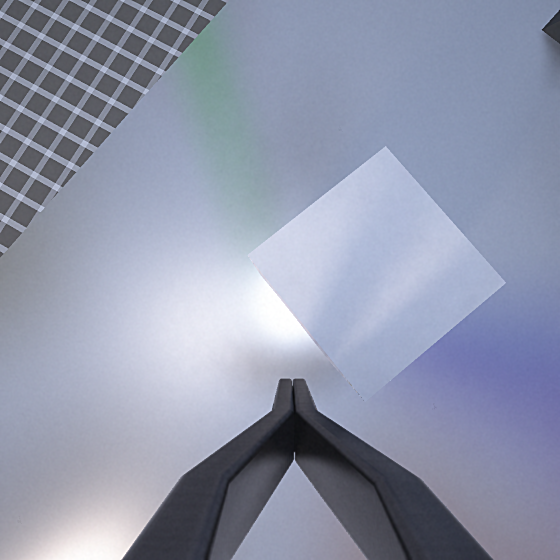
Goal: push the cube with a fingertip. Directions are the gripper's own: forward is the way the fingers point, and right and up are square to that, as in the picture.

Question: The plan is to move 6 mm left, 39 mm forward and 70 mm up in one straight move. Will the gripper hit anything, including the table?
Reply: Yes.

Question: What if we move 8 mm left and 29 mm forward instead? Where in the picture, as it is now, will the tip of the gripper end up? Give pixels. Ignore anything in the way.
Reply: (272, 371)

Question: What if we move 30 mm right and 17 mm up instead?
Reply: (375, 354)

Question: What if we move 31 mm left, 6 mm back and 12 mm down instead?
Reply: (202, 442)
